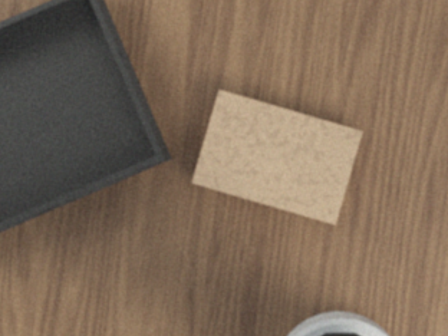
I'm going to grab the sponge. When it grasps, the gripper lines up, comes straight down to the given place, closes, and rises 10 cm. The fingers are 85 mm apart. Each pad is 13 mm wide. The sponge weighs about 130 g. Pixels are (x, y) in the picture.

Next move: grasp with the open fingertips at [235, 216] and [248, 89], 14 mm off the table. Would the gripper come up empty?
No.
